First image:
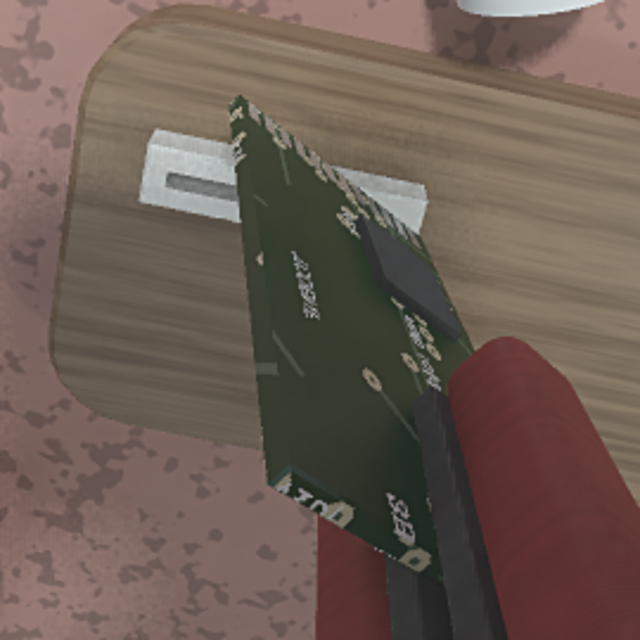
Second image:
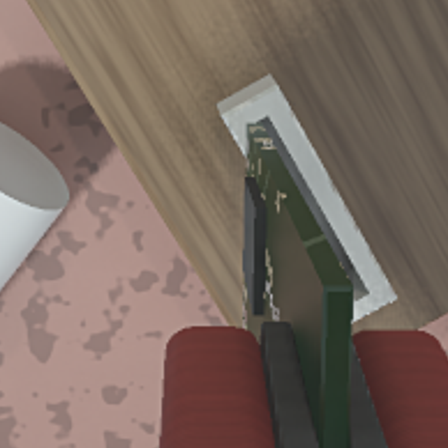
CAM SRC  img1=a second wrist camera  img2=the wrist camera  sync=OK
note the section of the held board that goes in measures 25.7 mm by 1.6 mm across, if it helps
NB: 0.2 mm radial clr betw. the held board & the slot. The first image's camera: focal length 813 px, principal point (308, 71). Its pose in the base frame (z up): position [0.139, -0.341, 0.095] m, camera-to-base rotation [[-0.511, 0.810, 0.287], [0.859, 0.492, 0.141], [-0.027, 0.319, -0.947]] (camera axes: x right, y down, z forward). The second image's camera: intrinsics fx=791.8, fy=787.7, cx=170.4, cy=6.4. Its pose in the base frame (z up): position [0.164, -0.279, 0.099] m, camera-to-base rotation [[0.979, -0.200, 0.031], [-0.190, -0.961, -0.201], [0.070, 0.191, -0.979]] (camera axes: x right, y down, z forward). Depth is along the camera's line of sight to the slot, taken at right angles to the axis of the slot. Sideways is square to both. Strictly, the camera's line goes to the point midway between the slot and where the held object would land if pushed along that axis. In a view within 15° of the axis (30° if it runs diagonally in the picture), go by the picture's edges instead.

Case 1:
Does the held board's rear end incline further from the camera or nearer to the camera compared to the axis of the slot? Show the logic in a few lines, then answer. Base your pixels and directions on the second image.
If it were straight, the held board would be seen about 29° from end-on
It's seen about 20° from end-on
Its rear end leans 29 - 20 = 9° nearer to the camera, so its tip points further from the camera
Answer: Nearer

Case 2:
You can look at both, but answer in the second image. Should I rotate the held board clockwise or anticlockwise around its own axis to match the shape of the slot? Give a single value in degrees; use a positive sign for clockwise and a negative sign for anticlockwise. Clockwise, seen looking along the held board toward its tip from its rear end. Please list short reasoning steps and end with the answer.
Across its tip, its midline runs from (243, 238) to (258, 238)
Matched to the slot, that would run from (244, 242) to (257, 234)
So it's rolled about 31° clockwise
Answer: -31
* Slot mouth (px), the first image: (282, 203)
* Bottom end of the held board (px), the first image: (329, 173)
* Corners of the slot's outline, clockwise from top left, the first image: (167, 171), (399, 219), (394, 235), (164, 187)
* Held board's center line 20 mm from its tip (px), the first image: (368, 293)
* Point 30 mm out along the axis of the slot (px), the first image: (259, 390)
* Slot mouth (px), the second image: (312, 211)
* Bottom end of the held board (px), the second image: (251, 238)
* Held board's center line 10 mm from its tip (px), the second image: (261, 273)
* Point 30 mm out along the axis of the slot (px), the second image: (405, 379)
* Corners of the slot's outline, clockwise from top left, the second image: (252, 124), (268, 115), (369, 293), (355, 301)
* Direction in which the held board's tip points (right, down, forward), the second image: [0.01, -0.05, 1.00]
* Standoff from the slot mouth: 5.4 mm
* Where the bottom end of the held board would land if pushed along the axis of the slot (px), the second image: (243, 216)
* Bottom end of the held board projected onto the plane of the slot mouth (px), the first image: (329, 151)
